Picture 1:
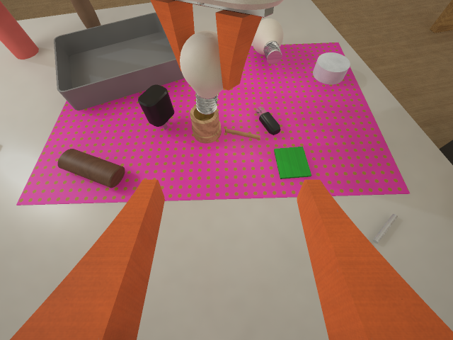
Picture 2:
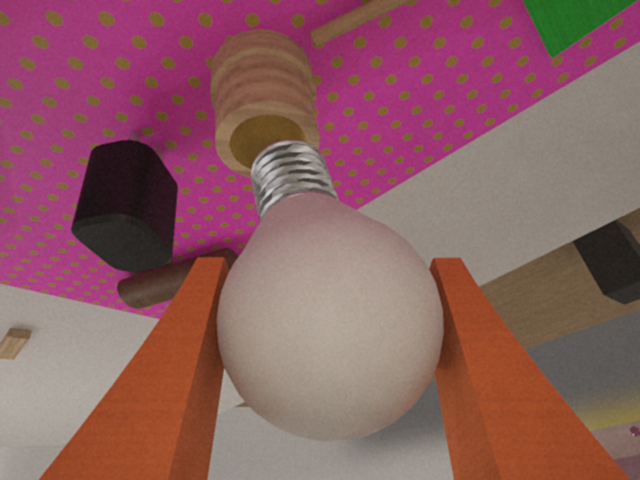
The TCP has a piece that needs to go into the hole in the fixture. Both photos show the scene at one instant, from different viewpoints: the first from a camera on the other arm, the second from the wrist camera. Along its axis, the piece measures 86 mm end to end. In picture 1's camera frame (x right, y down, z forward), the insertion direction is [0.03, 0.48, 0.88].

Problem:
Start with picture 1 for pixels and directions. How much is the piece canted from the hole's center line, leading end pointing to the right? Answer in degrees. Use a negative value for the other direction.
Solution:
-8

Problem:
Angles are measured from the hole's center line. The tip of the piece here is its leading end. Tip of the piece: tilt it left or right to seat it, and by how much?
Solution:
Right by 8°

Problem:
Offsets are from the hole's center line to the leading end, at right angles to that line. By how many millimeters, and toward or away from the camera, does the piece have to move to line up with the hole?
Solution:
4.1 mm away from the camera.

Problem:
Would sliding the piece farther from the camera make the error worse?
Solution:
No
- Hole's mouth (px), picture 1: (204, 112)
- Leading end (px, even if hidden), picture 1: (206, 107)
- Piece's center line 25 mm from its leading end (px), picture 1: (207, 90)
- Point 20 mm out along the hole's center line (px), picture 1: (202, 100)
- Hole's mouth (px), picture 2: (268, 145)
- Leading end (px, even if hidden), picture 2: (287, 168)
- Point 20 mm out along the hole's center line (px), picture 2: (272, 187)
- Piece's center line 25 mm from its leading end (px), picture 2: (302, 222)
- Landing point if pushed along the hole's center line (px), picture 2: (284, 143)
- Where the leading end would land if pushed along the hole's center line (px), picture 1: (207, 114)
